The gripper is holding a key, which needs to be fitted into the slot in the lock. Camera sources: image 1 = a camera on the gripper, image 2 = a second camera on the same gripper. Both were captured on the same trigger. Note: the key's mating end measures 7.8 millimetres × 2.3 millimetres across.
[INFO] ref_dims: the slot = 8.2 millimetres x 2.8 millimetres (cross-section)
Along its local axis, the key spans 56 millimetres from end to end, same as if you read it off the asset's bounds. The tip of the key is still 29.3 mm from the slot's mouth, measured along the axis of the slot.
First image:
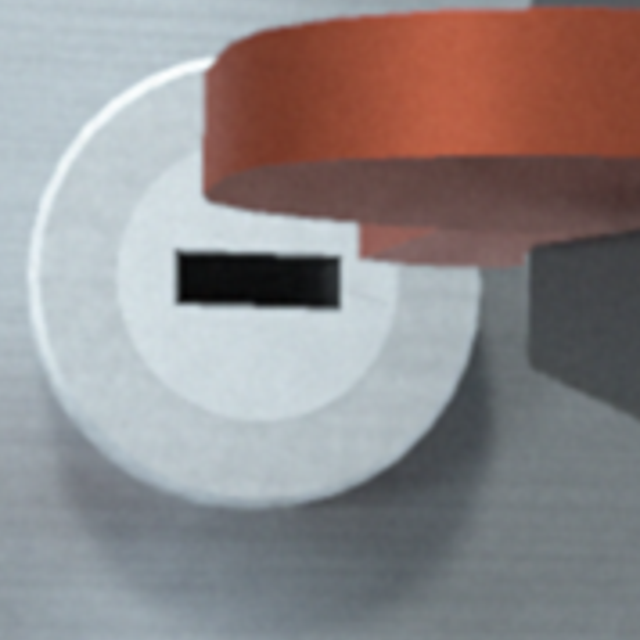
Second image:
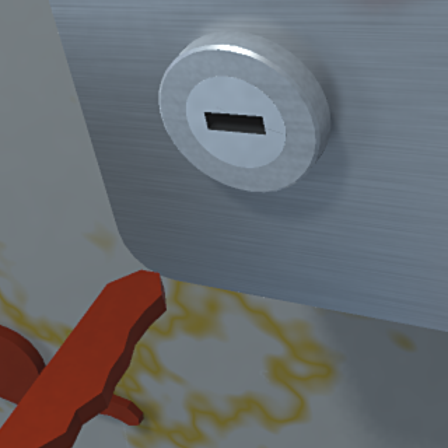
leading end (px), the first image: (443, 238)
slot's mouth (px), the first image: (258, 280)
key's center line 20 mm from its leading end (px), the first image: (543, 202)
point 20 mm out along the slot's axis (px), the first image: (312, 232)
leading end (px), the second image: (152, 278)
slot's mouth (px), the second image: (234, 122)
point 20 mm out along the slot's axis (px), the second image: (159, 216)
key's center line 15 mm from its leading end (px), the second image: (84, 375)
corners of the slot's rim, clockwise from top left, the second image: (203, 111), (262, 116), (266, 134), (208, 129)
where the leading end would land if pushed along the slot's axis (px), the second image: (265, 133)
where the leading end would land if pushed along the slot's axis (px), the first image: (341, 306)
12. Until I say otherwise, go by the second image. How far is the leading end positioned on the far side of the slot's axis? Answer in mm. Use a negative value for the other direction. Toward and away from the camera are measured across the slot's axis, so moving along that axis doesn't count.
-1.8
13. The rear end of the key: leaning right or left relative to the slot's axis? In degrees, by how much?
2° right
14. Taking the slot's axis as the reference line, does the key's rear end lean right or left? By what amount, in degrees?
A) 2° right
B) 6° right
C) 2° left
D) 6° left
A
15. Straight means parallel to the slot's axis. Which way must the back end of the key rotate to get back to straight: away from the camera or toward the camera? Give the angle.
Toward the camera, 2°
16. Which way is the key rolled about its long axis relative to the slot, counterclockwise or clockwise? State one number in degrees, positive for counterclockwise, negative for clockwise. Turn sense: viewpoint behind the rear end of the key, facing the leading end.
0
